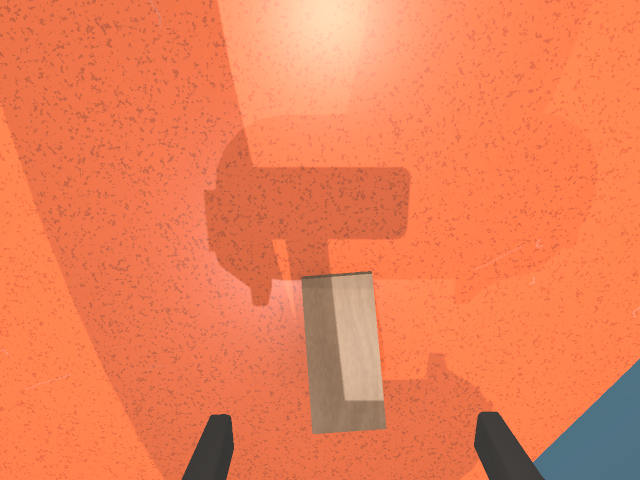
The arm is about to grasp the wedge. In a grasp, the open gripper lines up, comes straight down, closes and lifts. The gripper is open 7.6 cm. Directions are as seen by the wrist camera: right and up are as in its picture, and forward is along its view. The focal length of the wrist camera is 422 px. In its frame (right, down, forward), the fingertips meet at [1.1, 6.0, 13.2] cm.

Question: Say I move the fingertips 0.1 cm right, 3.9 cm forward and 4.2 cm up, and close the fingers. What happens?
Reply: A finger catches its edge, and pushes it aside.

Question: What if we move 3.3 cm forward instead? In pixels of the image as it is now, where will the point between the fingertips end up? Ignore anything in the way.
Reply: [347, 393]

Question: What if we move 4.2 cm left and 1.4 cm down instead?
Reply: [220, 475]

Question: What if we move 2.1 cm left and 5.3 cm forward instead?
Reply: [295, 377]
